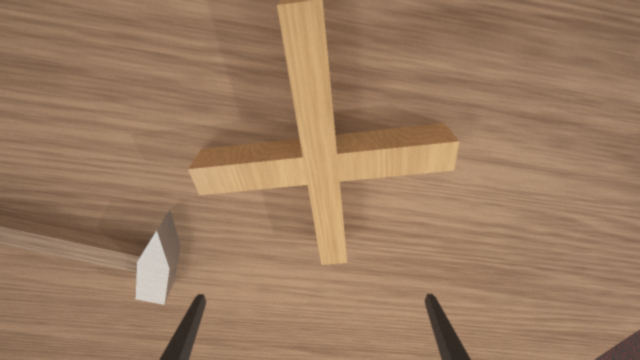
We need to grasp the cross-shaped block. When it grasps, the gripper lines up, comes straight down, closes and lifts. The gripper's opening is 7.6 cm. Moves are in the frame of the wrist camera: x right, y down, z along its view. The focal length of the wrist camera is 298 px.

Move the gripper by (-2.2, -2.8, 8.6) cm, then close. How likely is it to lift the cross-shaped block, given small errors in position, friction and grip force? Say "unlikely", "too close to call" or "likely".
too close to call
